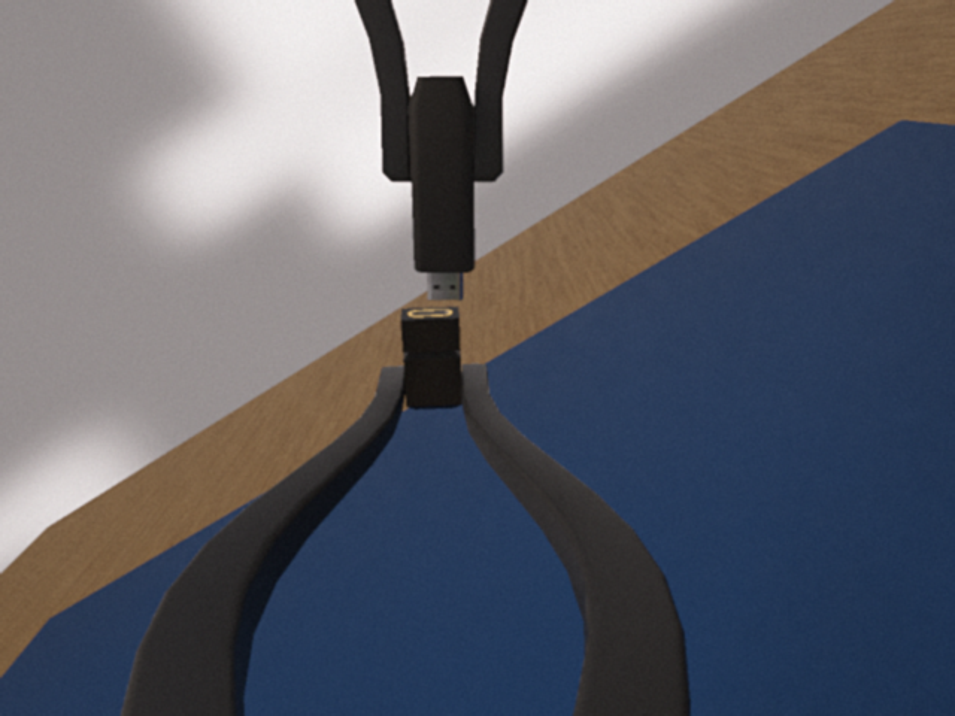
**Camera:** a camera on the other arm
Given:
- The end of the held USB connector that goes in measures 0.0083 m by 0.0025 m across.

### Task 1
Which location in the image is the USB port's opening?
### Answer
(430, 313)
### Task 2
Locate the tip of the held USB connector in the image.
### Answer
(445, 299)
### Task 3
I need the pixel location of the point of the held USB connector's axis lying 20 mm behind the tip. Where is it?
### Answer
(443, 212)
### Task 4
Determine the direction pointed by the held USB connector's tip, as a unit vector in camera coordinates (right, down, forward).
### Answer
[0.01, 0.95, 0.32]
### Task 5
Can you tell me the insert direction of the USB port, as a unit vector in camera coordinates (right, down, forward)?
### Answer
[0.02, 0.91, 0.41]
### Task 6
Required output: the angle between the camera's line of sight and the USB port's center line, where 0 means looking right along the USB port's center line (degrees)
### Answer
70
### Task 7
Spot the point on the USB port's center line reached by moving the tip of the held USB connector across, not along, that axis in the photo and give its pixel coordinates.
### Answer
(429, 302)
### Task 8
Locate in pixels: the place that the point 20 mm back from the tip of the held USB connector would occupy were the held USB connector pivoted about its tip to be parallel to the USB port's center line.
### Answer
(441, 213)
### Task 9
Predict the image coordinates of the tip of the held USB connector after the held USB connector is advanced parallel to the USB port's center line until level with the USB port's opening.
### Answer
(445, 310)
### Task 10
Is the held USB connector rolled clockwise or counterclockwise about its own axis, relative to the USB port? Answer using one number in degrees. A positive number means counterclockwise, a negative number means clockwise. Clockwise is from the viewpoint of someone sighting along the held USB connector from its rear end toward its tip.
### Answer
-6
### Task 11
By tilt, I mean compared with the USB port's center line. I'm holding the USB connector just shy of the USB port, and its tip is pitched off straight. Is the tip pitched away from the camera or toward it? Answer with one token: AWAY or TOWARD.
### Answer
TOWARD
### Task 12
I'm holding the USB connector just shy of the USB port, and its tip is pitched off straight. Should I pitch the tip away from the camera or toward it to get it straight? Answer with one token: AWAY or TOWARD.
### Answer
AWAY
